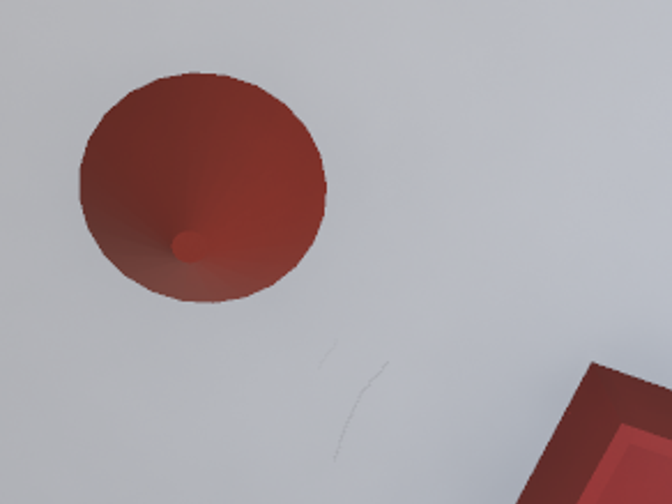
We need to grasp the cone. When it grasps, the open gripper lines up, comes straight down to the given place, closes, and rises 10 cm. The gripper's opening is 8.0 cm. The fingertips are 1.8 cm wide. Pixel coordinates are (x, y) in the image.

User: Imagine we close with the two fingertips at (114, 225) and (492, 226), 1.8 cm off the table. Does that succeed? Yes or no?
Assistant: No
